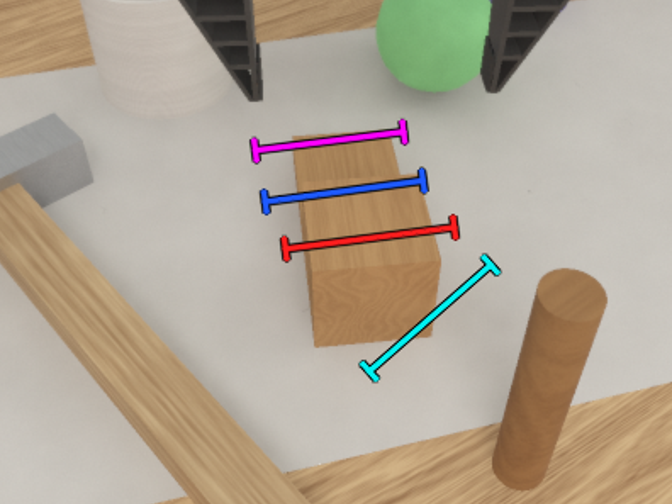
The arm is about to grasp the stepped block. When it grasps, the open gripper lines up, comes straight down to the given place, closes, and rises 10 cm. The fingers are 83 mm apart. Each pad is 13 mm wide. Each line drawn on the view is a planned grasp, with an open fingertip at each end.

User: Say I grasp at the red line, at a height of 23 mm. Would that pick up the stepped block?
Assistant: Yes
